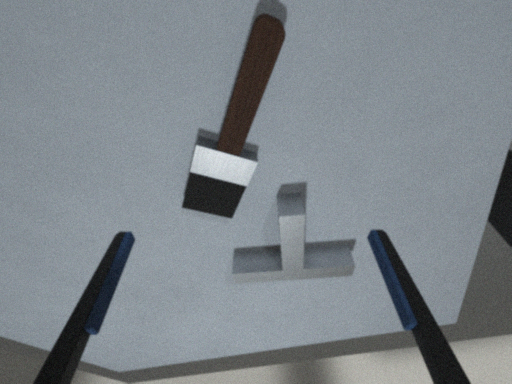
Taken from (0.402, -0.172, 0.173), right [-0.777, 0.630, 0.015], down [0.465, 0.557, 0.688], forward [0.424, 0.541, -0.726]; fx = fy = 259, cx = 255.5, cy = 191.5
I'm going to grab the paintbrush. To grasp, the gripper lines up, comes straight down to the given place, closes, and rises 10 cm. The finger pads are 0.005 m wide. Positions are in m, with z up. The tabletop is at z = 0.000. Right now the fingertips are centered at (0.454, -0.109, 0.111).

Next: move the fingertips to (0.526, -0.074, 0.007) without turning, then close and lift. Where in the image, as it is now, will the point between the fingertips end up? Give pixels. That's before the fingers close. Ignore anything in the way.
(213, 190)

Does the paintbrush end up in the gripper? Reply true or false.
true
